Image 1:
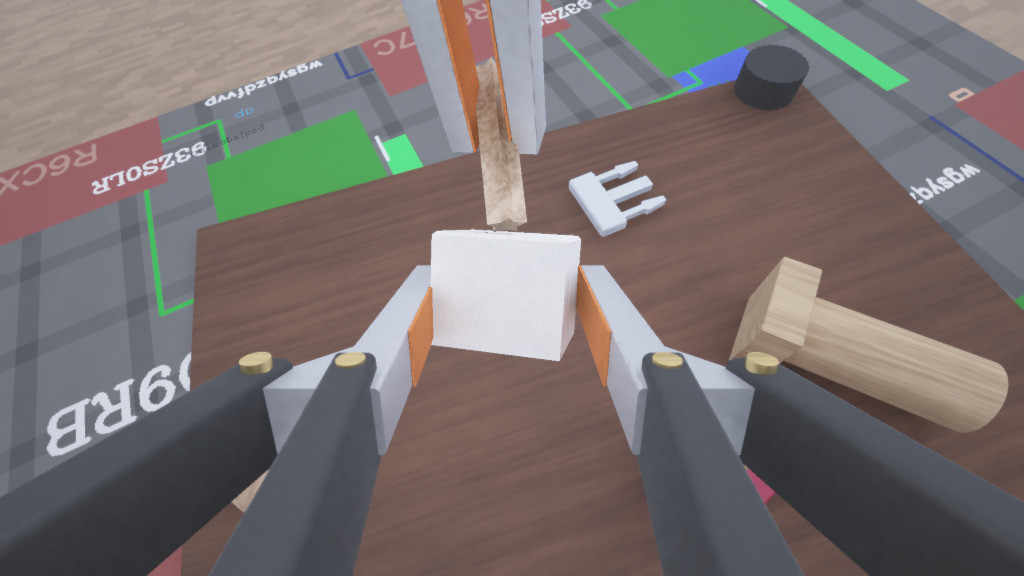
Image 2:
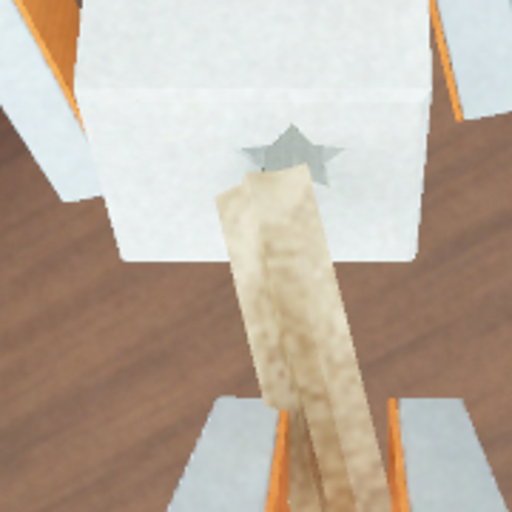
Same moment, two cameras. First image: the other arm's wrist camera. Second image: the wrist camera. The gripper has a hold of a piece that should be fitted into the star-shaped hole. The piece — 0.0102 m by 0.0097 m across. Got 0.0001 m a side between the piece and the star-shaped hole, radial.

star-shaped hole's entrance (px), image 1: (495, 233)
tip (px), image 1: (506, 225)
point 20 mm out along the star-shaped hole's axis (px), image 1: (499, 152)
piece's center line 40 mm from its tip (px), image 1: (492, 88)
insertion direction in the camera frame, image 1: [-0.05, 0.99, 0.15]
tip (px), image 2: (265, 183)
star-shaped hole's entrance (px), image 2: (293, 161)
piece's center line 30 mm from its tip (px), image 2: (338, 475)
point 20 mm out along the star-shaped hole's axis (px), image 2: (291, 337)
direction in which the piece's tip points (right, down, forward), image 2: [-0.24, -0.97, 0.09]
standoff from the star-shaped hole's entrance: 2.1 mm
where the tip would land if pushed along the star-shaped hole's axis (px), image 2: (266, 166)
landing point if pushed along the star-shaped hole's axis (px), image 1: (506, 233)
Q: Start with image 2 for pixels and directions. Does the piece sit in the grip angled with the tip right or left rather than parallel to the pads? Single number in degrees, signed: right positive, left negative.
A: -14
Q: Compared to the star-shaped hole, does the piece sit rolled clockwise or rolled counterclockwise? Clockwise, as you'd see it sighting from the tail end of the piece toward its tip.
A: counterclockwise
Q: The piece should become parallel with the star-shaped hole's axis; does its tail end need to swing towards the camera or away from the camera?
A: towards
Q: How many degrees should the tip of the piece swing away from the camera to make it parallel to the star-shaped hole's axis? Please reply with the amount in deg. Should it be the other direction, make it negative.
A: 18
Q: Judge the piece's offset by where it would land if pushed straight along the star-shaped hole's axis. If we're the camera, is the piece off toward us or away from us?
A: away from us
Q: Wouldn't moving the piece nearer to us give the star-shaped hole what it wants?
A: Yes
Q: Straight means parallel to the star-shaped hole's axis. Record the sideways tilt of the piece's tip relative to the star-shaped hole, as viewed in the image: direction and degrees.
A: Left, 15°
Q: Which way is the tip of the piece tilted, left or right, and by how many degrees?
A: Left, 15 degrees
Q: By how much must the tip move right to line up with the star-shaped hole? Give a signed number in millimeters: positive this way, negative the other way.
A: 2.7
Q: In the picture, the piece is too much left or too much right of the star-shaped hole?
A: Too much left
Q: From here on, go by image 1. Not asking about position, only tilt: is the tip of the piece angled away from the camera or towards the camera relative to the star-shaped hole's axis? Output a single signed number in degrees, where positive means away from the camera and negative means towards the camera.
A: -22
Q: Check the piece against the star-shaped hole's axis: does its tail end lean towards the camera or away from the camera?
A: away
